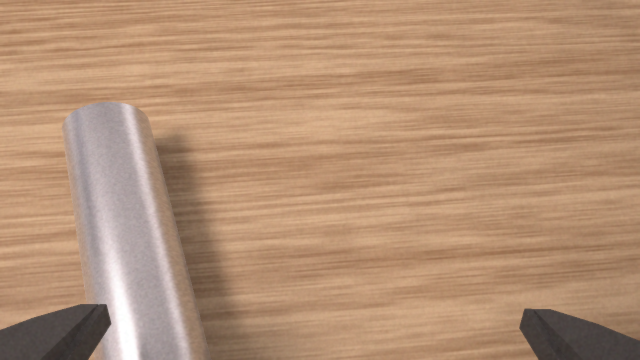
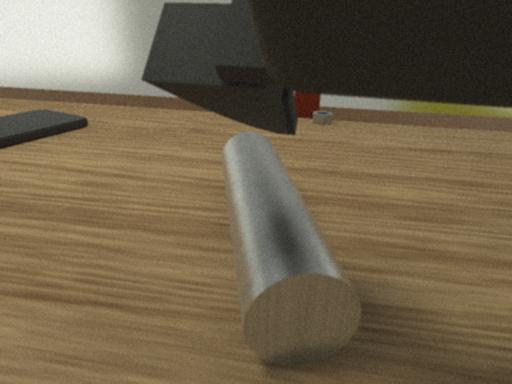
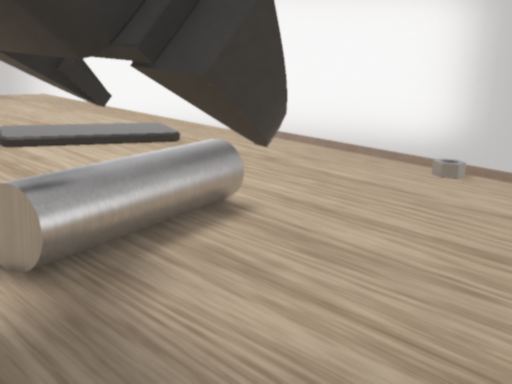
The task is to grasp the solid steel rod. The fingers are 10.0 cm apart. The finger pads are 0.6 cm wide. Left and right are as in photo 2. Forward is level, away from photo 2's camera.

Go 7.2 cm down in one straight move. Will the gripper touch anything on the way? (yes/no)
yes
